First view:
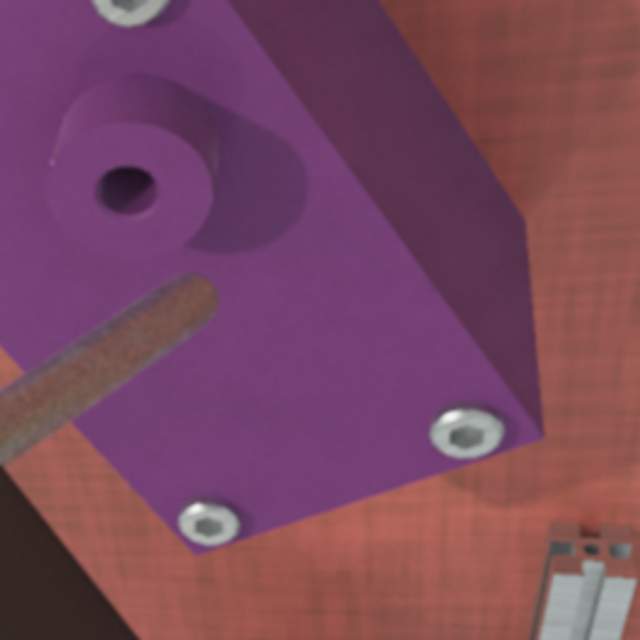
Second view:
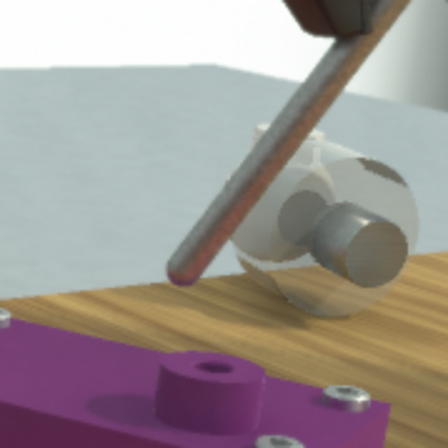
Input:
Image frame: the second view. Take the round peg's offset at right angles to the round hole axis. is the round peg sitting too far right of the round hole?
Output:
no
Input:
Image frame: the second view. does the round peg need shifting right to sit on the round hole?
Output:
yes
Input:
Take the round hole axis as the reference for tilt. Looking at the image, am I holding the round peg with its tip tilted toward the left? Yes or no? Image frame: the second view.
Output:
Yes
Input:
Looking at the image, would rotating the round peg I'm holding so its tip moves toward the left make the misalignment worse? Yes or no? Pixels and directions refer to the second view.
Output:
Yes
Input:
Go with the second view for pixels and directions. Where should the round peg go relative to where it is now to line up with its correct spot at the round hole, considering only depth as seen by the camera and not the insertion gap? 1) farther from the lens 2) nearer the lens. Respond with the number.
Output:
1
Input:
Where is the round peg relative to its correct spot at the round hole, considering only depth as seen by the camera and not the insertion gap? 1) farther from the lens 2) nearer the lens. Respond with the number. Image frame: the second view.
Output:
2
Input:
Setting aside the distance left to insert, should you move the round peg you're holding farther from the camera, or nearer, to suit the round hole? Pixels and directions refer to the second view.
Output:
Farther
